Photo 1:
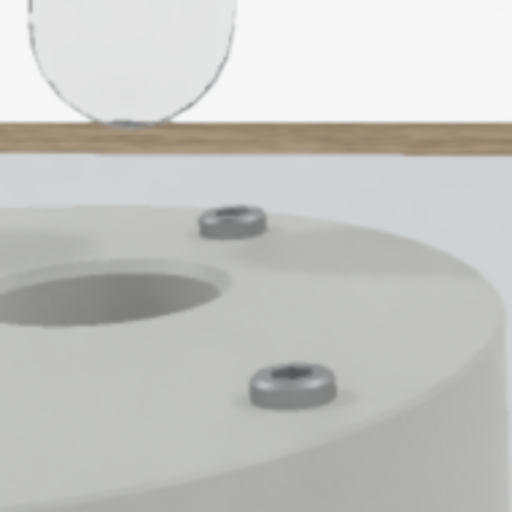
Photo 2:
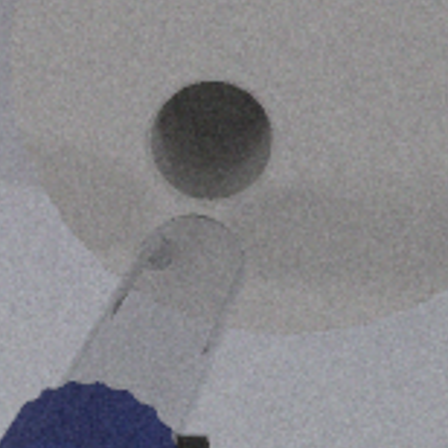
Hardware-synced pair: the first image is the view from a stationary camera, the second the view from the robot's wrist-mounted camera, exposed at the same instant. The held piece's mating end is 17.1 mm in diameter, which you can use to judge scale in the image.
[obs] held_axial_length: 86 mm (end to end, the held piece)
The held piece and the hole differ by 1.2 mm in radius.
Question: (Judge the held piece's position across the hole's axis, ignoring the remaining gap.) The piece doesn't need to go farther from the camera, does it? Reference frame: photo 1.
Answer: No, it doesn't.
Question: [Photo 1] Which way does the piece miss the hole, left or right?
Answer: right
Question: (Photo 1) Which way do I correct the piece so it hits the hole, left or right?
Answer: left
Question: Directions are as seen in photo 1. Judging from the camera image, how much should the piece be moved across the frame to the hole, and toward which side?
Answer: 3.4 mm toward the left
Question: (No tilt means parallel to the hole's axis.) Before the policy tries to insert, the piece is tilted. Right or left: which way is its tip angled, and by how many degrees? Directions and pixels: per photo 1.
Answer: Left, 7 degrees
